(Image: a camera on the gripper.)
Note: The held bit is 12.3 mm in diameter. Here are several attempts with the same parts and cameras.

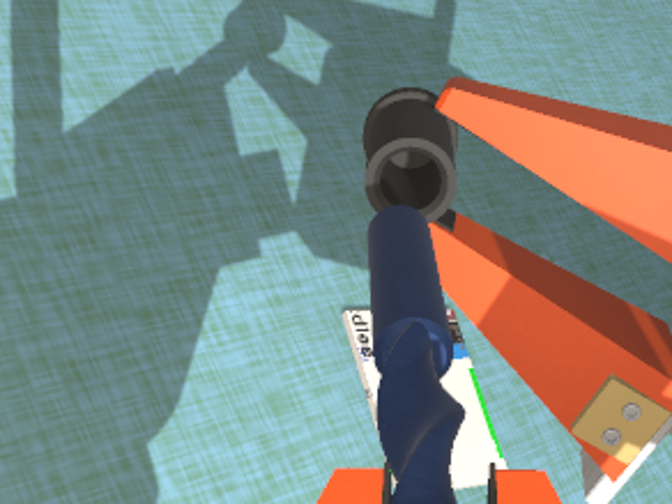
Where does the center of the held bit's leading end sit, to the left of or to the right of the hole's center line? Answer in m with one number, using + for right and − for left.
-0.0023
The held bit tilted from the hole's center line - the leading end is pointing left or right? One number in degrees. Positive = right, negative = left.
-3
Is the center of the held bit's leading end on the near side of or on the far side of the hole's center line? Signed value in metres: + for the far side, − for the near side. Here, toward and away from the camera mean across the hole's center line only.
0.0044
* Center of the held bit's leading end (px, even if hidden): (398, 233)
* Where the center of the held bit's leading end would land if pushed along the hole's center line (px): (399, 204)

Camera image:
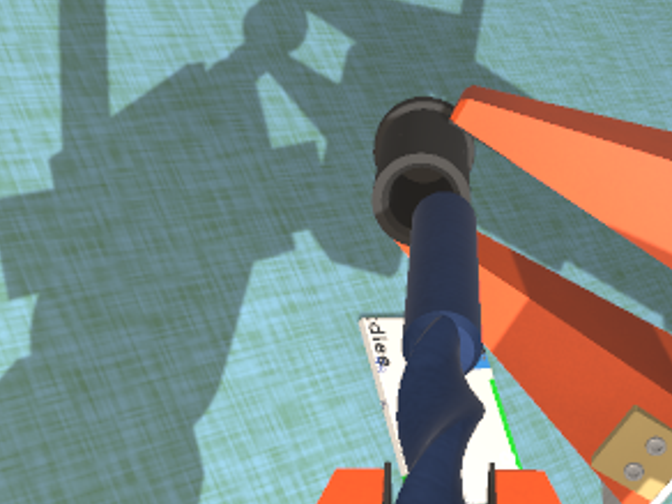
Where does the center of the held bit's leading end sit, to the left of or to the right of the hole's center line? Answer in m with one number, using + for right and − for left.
0.0045
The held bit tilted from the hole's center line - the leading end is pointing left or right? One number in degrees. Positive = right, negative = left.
0
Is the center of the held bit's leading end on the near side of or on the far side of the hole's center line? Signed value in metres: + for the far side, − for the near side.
0.0034
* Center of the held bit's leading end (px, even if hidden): (444, 219)
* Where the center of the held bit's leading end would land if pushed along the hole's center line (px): (444, 219)
